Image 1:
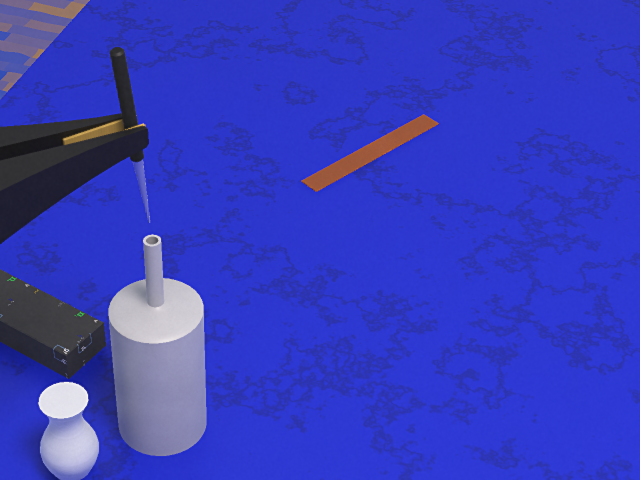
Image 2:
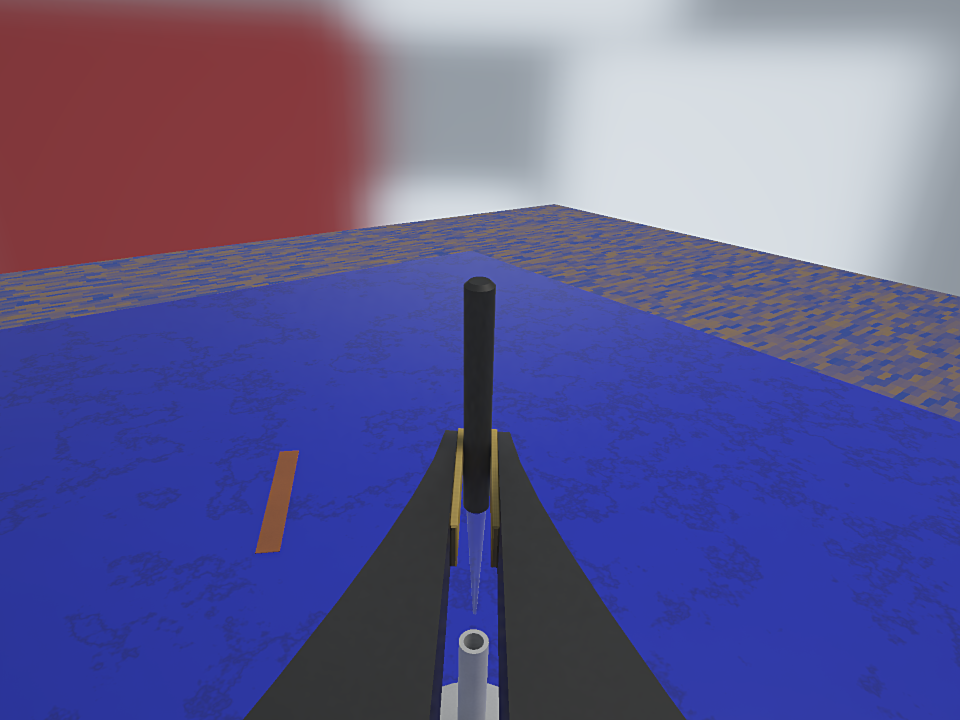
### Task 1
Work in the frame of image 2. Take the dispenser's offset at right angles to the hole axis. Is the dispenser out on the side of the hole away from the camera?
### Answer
No

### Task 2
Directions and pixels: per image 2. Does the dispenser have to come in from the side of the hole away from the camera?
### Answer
No

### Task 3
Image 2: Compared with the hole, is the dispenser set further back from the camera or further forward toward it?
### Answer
Further forward

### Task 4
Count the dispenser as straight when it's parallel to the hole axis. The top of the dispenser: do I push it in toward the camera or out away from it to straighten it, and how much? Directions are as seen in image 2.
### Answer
Out away from the camera, 5.8 degrees

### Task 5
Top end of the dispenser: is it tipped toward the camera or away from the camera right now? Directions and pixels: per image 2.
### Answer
toward
